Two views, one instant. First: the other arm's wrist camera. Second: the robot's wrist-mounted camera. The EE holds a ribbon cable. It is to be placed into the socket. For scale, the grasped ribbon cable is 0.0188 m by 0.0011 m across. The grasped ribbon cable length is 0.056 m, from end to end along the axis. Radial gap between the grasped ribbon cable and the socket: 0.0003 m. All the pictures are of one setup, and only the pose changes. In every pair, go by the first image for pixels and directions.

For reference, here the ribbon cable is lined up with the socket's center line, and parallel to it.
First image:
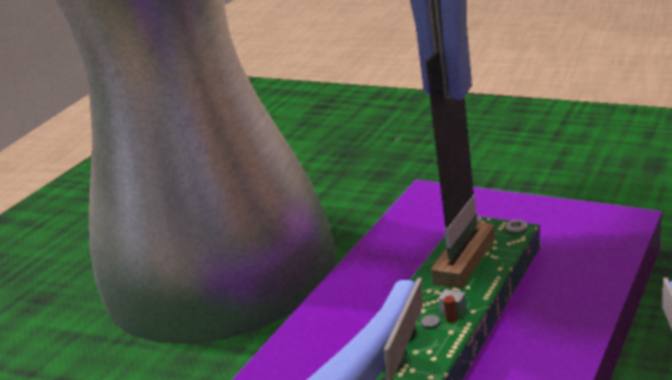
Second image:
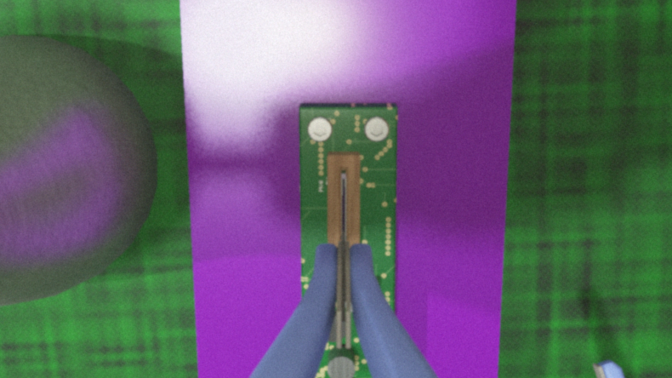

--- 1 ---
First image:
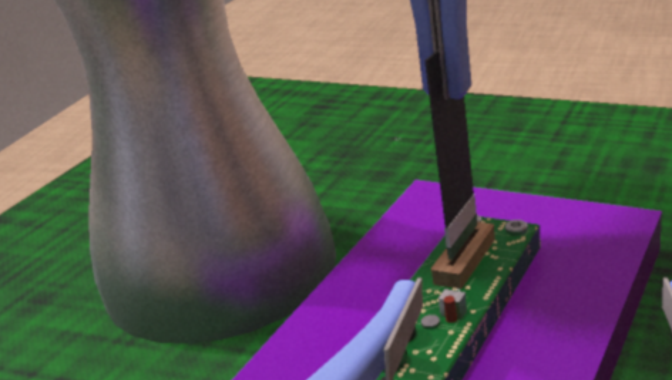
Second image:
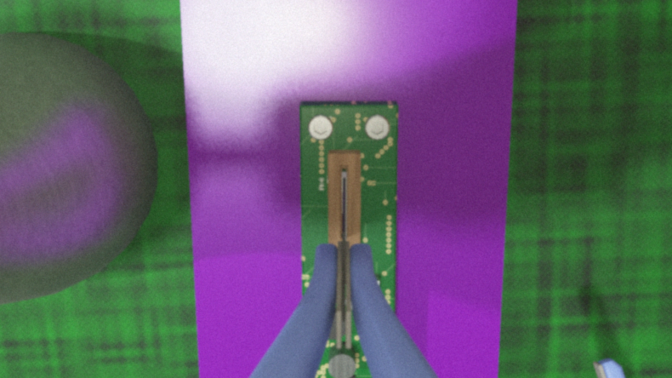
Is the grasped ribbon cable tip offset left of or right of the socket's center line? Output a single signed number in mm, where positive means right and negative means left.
0

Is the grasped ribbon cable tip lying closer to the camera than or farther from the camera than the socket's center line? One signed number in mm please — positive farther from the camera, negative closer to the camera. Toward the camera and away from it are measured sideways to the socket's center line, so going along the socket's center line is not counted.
0

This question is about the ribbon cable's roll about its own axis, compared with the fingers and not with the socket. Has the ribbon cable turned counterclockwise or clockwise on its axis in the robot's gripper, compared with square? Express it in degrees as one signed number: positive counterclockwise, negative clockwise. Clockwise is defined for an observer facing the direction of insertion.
0

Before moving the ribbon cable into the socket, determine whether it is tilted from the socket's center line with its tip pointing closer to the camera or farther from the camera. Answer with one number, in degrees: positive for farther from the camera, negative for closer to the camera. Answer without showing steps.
0

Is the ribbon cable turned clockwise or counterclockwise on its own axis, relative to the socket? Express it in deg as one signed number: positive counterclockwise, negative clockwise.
0
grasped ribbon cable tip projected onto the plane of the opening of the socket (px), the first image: [463, 245]
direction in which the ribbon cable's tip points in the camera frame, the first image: [0.04, 0.84, 0.54]

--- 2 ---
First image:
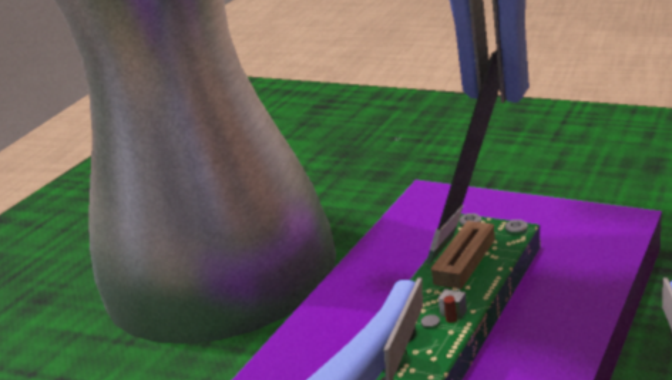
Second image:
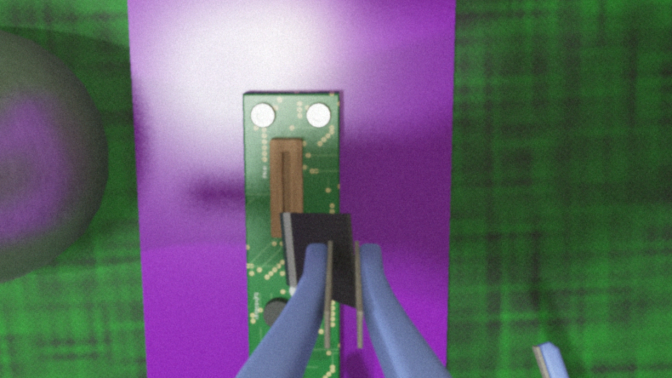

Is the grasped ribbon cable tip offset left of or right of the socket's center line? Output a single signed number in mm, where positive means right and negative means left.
-6

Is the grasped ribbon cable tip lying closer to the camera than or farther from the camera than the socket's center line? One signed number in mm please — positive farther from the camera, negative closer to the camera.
-13

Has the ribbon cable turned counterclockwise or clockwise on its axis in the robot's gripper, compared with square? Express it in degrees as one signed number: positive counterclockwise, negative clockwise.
6

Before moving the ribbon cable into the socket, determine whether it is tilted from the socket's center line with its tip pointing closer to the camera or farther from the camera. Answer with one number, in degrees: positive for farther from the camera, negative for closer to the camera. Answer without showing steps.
-3

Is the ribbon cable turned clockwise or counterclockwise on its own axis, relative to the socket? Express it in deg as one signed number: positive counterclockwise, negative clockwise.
4
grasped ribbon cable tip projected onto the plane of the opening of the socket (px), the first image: [443, 273]
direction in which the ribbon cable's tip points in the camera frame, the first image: [-0.32, 0.84, 0.44]

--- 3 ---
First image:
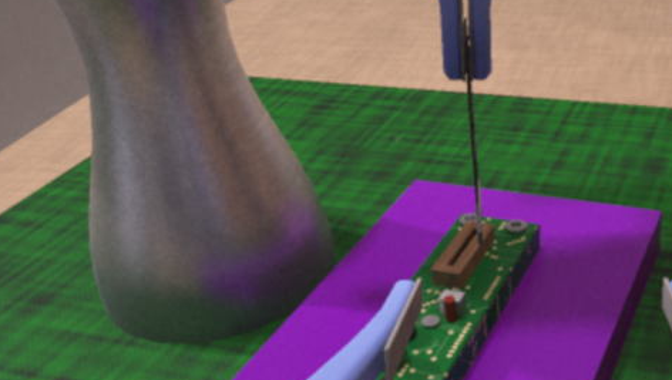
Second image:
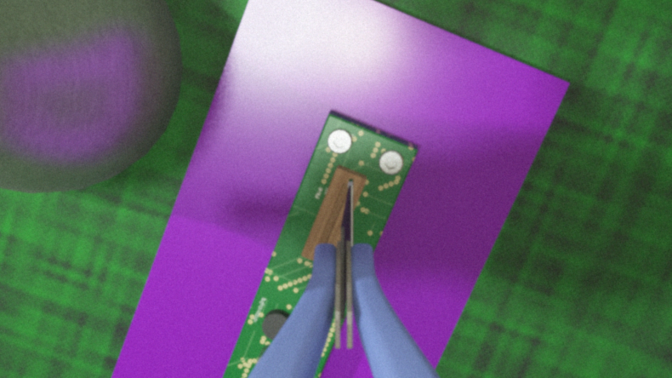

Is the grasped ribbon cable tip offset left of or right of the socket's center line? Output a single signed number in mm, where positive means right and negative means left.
5

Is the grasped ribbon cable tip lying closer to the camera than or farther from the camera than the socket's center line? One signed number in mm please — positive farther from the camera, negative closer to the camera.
2

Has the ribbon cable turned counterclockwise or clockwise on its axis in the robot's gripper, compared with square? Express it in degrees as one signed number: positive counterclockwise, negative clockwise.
0

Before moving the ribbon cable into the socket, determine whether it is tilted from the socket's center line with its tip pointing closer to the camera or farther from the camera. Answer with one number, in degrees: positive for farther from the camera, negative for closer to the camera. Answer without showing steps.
-2

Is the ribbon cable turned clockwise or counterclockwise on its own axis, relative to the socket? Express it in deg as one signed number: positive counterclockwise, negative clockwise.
22
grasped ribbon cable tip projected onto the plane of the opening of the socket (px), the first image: [481, 240]
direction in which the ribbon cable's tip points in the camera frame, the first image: [0.03, 0.86, 0.52]
